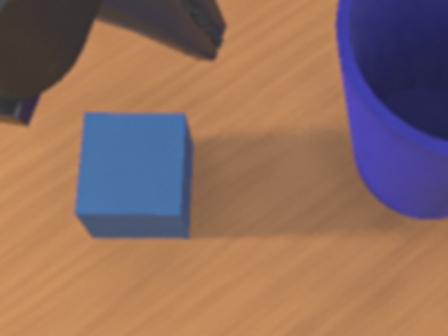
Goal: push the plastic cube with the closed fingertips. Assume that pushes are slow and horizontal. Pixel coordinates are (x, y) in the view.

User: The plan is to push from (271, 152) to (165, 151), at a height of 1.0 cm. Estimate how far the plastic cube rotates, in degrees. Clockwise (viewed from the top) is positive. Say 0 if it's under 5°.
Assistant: -23

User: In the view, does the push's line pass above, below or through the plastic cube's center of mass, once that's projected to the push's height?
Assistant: Above it

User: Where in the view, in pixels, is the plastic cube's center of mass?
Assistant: (137, 177)

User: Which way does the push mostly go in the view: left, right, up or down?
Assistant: left
